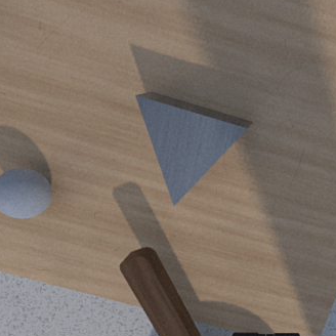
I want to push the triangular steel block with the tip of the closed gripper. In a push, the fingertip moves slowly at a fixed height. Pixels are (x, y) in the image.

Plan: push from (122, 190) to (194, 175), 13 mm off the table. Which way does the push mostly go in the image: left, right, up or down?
right

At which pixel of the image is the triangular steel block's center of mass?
(191, 141)

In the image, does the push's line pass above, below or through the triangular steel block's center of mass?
Below it

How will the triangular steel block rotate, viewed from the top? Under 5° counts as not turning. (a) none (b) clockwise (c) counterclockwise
c
